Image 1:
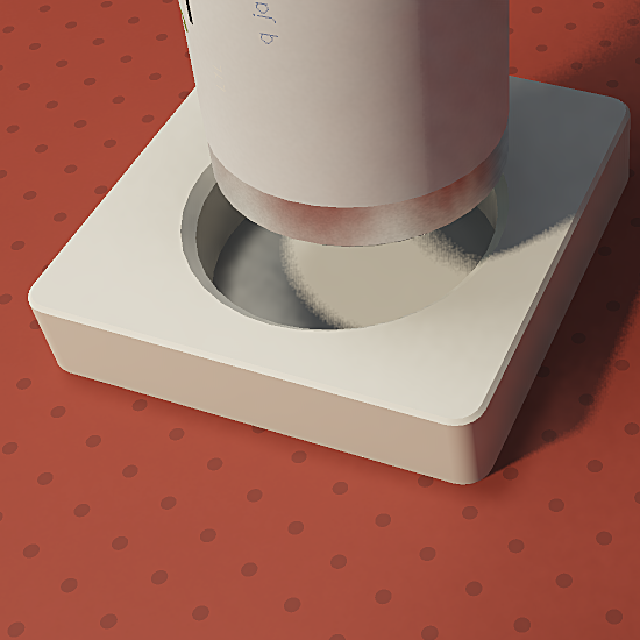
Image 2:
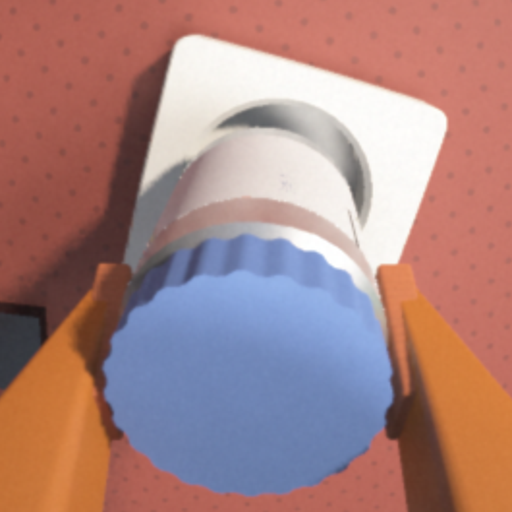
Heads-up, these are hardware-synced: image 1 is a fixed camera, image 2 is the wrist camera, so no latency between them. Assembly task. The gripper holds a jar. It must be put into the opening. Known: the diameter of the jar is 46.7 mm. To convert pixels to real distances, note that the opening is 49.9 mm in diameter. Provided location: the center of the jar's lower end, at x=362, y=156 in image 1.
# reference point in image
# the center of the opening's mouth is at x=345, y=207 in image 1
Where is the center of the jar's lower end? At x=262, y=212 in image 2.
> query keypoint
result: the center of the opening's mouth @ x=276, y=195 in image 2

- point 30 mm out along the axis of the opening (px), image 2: x=280, y=233
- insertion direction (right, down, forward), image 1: [0.02, 0.65, 0.76]

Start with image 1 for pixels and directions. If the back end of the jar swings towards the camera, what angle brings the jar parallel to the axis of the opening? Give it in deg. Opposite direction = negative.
2.5

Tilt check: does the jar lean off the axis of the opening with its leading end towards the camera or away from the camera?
towards
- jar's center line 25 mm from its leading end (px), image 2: x=259, y=255
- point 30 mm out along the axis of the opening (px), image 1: x=316, y=61
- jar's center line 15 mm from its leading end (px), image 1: x=355, y=79
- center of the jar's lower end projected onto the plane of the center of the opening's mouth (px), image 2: x=262, y=201

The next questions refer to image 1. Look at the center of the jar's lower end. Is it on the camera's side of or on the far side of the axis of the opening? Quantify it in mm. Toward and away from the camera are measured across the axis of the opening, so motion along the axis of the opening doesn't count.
0.6 mm to the far side

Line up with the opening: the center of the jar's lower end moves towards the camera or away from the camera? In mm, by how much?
0.6 mm towards
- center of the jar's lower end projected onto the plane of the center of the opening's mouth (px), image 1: x=370, y=200

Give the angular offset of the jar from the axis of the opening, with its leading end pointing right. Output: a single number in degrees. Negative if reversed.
-3.5

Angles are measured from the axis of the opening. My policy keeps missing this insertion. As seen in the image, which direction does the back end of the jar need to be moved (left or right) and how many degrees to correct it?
Left, 3.5 degrees

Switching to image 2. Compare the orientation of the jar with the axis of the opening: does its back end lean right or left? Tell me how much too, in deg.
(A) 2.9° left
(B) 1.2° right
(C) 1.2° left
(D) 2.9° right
A

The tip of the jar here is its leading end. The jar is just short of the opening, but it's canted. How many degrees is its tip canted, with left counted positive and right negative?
-2.9°
